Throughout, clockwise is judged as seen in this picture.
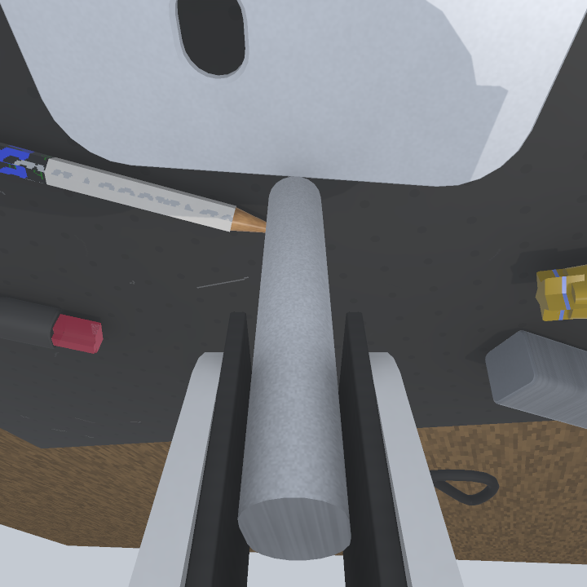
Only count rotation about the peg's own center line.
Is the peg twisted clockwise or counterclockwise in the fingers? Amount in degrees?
Counterclockwise, 7°

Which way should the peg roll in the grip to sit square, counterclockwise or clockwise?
Clockwise
